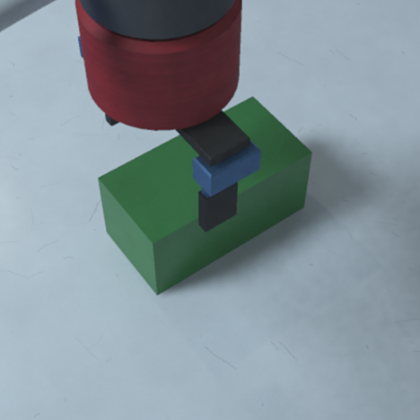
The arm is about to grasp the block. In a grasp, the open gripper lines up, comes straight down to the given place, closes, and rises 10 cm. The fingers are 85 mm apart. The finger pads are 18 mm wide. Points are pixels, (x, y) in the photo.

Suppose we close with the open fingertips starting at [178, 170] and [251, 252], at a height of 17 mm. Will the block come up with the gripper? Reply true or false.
true
